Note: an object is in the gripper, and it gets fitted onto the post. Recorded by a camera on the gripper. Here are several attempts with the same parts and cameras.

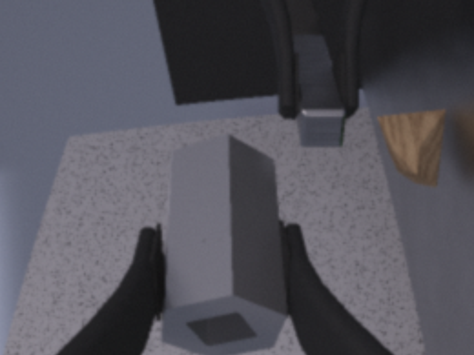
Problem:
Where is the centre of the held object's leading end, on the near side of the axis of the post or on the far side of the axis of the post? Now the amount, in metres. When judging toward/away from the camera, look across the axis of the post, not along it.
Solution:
far side, 0.0030 m

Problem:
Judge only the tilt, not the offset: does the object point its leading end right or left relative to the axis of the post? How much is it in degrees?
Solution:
0°

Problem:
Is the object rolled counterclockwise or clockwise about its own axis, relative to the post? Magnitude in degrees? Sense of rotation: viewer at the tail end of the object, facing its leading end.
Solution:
counterclockwise, 20°

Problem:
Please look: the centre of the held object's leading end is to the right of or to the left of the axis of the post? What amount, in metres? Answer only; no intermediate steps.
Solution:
left, 0.0301 m
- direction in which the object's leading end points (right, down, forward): [-0.03, -0.82, 0.57]

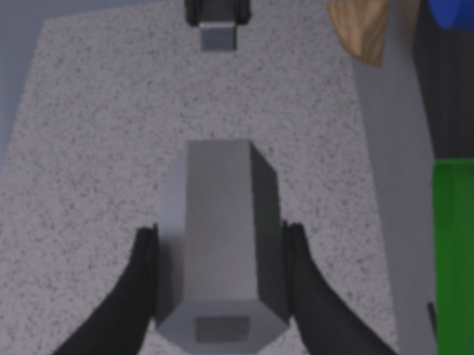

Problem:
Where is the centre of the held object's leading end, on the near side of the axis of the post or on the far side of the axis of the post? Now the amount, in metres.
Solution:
0.0000 m

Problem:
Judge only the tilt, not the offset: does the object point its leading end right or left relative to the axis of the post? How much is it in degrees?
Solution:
0°

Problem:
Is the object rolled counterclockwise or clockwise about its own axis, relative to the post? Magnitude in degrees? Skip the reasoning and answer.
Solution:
0°

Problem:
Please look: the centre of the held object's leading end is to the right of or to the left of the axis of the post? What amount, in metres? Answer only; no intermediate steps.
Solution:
0.0000 m
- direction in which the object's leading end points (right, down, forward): [-0.03, -0.82, 0.57]

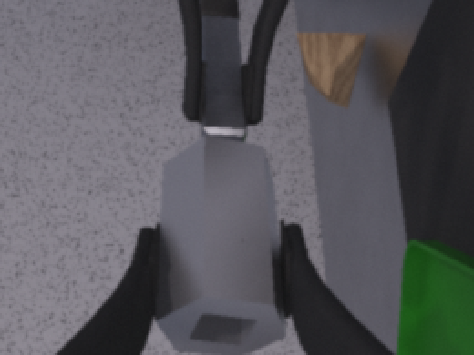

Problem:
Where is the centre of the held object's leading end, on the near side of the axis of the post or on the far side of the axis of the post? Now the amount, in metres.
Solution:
near side, 0.0024 m

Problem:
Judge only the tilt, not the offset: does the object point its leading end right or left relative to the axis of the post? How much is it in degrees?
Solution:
right, 1°

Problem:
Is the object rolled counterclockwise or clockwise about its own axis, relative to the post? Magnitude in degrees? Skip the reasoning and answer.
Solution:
clockwise, 9°

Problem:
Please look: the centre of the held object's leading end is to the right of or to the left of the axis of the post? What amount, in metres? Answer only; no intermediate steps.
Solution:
left, 0.0012 m
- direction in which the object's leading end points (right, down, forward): [-0.03, -0.82, 0.57]

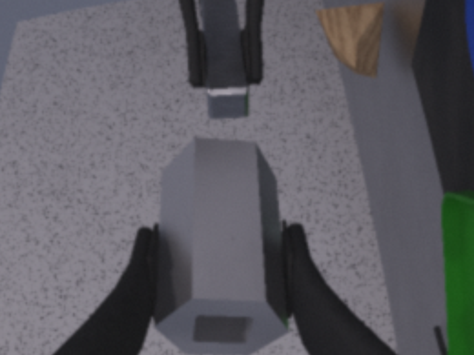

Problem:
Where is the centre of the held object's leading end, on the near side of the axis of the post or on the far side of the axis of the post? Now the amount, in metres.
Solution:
near side, 0.0014 m

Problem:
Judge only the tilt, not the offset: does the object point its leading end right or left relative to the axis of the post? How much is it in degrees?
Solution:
right, 3°

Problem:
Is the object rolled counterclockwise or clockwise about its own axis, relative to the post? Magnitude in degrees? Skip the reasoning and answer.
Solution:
clockwise, 8°

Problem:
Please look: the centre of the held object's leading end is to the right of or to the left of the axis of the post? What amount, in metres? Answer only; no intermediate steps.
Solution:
left, 0.0044 m
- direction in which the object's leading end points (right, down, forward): [-0.03, -0.82, 0.57]

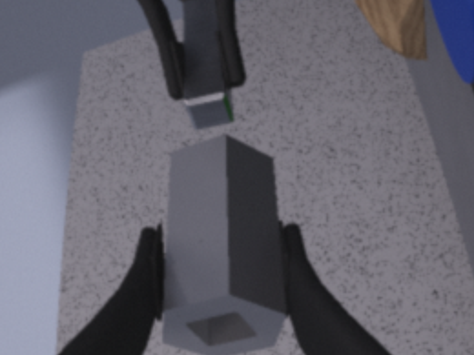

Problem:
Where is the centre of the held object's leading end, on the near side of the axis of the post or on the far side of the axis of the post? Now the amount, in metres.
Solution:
far side, 0.0025 m

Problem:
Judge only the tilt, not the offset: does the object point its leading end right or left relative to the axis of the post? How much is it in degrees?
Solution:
right, 2°

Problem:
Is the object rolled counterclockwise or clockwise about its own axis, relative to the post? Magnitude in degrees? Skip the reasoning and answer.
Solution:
counterclockwise, 11°

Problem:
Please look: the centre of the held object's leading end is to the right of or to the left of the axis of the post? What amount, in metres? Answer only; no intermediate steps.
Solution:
right, 0.0017 m
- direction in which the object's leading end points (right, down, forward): [-0.03, -0.82, 0.57]

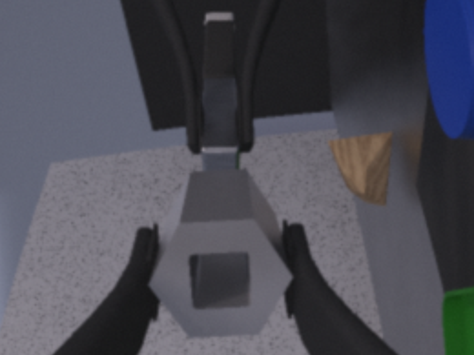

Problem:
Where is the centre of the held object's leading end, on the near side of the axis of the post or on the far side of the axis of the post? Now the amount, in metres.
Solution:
near side, 0.0043 m

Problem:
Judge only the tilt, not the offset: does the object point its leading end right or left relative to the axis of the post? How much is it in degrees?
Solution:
0°

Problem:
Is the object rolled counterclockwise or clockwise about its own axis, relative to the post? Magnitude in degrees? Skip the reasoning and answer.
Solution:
counterclockwise, 1°

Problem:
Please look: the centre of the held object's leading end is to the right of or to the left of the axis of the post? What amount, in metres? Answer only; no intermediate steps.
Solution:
left, 0.0001 m
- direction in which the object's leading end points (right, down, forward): [-0.03, -0.35, 0.94]

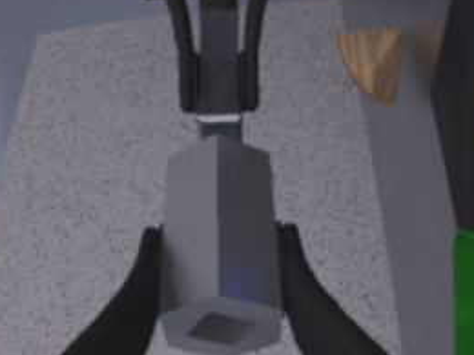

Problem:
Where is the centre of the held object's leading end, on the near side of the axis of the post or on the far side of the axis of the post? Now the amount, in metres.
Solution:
far side, 0.0028 m

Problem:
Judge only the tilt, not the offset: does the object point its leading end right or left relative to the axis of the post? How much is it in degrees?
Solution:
0°

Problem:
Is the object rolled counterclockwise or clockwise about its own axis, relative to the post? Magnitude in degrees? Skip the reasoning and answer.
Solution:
clockwise, 29°

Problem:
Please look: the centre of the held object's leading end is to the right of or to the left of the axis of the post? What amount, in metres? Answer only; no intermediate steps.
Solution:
left, 0.0002 m
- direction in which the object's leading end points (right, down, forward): [-0.03, -0.82, 0.57]

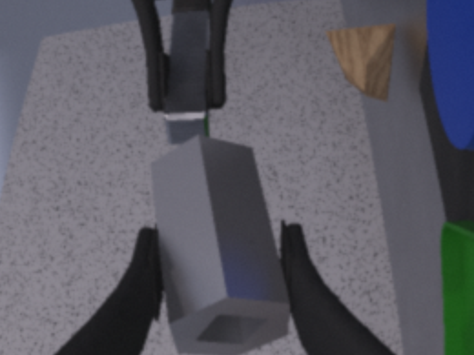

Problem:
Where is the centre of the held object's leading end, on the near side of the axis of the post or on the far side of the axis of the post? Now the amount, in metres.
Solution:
near side, 0.0012 m

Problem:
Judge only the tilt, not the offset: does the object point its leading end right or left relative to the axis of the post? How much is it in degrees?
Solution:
left, 8°

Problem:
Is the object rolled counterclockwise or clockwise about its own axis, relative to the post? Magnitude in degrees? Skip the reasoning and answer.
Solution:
clockwise, 29°

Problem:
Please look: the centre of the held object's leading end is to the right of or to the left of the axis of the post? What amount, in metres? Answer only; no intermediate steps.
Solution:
right, 0.0049 m
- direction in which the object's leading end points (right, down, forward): [-0.17, -0.82, 0.55]
